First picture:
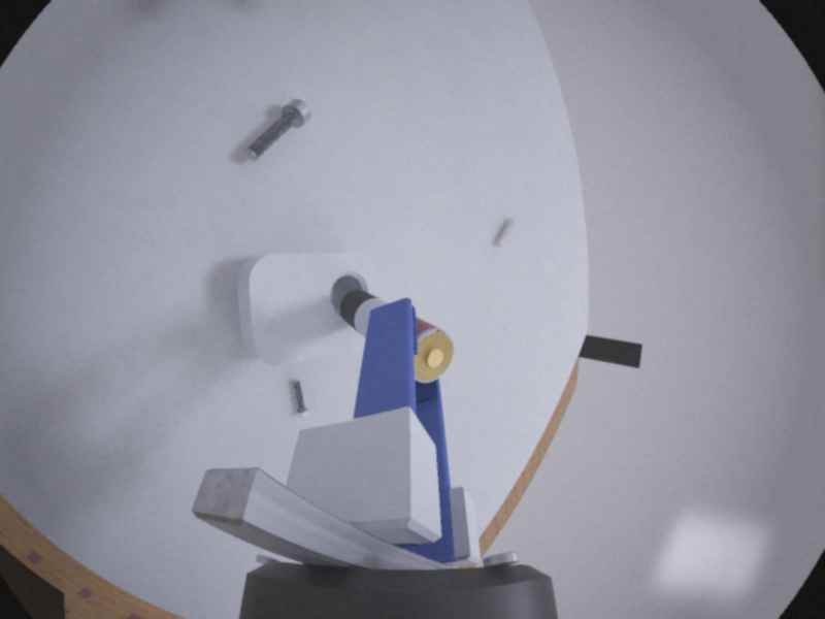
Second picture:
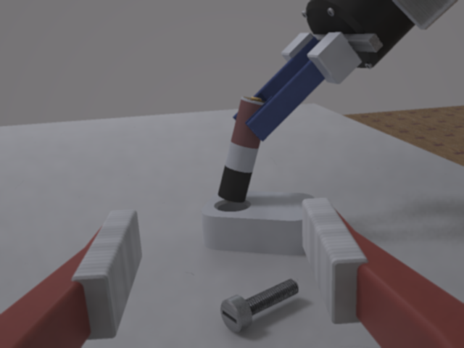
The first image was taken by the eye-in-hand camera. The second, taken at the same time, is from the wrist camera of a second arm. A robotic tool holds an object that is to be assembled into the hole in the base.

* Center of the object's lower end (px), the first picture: (356, 307)
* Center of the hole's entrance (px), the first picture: (349, 294)
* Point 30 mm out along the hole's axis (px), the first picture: (390, 299)
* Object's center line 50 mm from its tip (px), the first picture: (408, 341)
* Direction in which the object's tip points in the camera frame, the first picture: [-0.51, -0.28, 0.82]
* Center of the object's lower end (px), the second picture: (231, 197)
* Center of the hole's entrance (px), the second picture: (232, 205)
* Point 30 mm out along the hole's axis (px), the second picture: (230, 159)
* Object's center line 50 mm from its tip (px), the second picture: (250, 123)
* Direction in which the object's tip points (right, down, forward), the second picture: [-0.24, 0.94, 0.23]
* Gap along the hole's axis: 2.5 mm
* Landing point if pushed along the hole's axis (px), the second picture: (231, 201)
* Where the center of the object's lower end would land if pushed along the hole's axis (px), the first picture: (353, 306)

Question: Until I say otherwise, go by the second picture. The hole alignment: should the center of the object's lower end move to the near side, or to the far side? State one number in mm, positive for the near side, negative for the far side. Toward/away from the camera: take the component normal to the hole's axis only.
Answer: 6.7

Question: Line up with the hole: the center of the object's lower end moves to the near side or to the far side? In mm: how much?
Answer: Near side, 6.7 mm

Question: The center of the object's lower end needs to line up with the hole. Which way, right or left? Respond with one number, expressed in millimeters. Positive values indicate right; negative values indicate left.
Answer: 0.6

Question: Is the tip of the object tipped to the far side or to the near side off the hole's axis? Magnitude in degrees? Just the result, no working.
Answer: Near side, 3°

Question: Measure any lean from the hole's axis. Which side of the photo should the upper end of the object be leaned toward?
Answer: The left.

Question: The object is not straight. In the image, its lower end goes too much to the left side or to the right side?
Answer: left

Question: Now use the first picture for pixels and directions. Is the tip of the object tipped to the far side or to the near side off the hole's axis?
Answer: Far side

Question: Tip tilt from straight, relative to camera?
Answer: 13° away from the camera.
